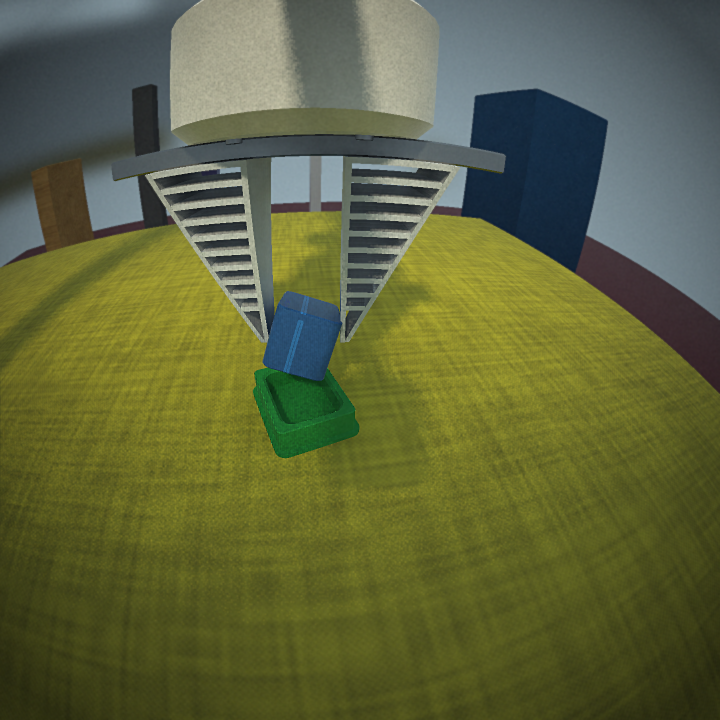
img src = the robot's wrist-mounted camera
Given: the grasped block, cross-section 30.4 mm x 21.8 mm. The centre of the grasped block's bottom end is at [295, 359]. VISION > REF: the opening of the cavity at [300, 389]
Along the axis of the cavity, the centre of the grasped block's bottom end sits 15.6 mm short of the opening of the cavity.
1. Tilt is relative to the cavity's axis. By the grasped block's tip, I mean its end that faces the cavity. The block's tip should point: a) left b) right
b
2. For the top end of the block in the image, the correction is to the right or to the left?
left
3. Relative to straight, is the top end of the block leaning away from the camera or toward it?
It leans 14 degrees away from the camera.
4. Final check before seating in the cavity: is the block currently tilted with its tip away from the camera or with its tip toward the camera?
It is tilted with its tip 14° toward the camera.
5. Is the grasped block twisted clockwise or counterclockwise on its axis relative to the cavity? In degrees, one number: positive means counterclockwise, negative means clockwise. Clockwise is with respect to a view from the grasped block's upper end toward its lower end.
-23
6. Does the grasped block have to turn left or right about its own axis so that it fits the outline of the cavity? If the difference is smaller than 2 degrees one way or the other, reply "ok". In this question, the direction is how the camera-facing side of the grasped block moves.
right
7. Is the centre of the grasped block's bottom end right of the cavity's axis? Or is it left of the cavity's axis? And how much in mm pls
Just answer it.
left, 1.3 mm
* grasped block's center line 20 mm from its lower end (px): [310, 308]
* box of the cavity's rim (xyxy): [263, 360, 344, 424]
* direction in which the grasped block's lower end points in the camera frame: [-0.33, 0.89, 0.31]
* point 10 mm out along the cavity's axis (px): [299, 369]
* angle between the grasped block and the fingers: 24 degrees
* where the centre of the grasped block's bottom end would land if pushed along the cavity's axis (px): [297, 390]
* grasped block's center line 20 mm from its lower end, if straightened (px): [291, 311]
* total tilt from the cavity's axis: 24 degrees
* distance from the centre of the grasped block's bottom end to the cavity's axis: 1.5 mm
